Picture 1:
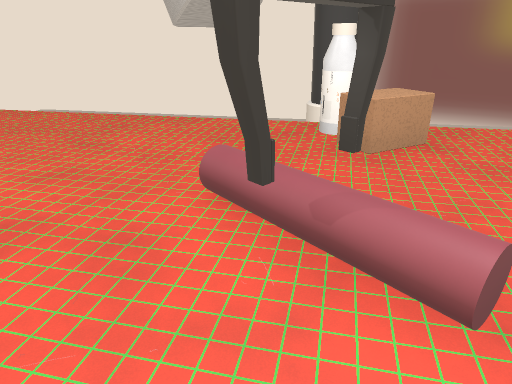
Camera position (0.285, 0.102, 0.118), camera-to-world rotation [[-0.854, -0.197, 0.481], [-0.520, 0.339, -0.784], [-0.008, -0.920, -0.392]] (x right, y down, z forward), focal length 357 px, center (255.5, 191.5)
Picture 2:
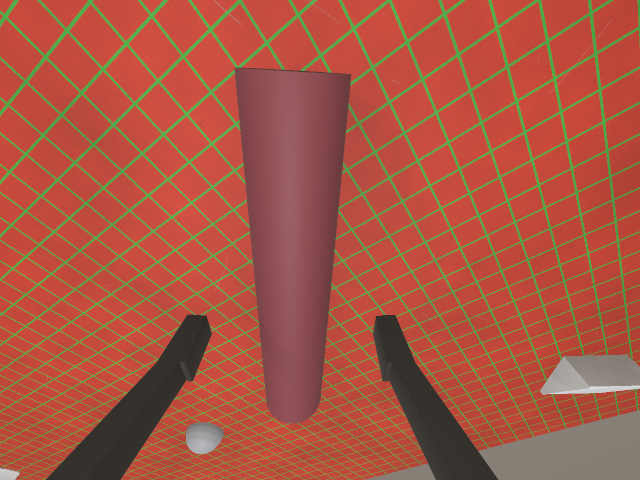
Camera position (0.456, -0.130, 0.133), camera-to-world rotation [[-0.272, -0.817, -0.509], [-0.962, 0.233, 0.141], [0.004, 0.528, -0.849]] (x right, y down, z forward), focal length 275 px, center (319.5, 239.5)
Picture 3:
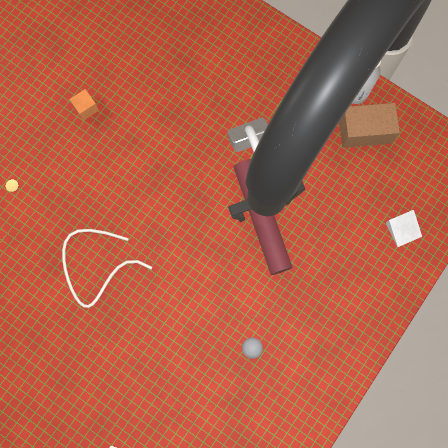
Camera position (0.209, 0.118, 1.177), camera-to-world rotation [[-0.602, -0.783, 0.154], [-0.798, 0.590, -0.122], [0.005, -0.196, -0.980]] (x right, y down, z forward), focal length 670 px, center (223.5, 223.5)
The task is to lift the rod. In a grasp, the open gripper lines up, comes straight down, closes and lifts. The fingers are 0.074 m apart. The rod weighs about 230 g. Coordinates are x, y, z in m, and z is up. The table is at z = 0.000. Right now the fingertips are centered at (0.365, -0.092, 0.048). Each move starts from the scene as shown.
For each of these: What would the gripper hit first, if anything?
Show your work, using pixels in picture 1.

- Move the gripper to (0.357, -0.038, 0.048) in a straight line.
Path of the gripper's tip: (310, 163) to (282, 197)
Height above the table: 0.048 m to 0.048 m
Nothing is in the way.
Answer: Nothing

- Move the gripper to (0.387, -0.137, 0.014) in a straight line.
Path of the gripper's tip: (310, 163) to (305, 184)
Height above the table: 0.048 m to 0.014 m
After 0.033 m, a finger hits the rod at (275, 192).
Answer: The rod
